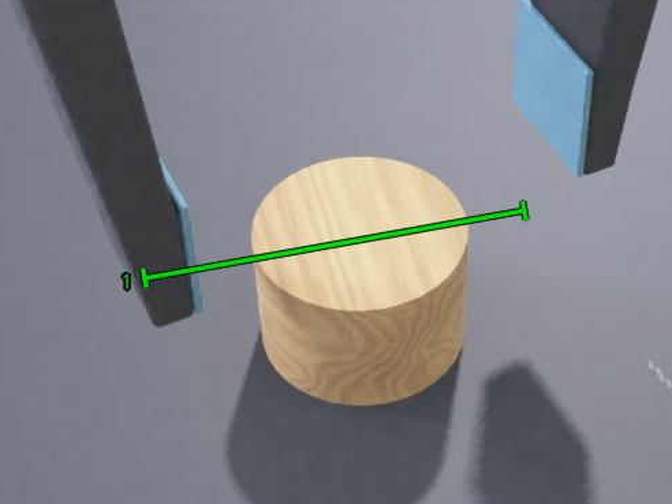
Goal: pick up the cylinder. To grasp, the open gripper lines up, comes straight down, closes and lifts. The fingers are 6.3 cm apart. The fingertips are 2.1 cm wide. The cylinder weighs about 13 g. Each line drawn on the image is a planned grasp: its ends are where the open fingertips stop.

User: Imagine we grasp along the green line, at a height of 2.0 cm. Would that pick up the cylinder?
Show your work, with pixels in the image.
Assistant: Open fingertips: [144, 278] and [524, 210]
Way in: clear.
The fingers overlap it by 0.4 cm from their tips.
Width at the pads: 3.4 cm
Once gripped, the pads press on it head-on.
Weight: about 13 g
Center of mass: [361, 279], 0.1 cm horizontally from the middle of where it's gripped
The pads can hold that.
Answer: Yes.
